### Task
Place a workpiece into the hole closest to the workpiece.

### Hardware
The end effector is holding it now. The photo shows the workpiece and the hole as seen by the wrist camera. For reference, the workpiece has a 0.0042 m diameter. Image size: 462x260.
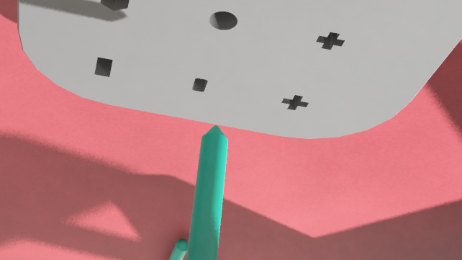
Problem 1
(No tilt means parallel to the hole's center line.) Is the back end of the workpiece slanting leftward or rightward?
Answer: It slants leftward.

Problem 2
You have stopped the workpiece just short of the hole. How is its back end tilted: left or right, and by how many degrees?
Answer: Left, 1.9°

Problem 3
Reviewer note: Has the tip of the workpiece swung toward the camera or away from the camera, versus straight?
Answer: The tip has swung 2.3° away from the camera.

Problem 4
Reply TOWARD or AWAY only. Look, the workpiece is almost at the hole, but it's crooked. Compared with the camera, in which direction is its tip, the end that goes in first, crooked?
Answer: AWAY

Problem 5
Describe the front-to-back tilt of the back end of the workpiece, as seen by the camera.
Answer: Leaning toward the camera

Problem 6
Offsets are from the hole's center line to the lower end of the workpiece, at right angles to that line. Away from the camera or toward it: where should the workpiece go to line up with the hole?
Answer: Toward it

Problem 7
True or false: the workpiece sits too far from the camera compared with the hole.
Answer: True
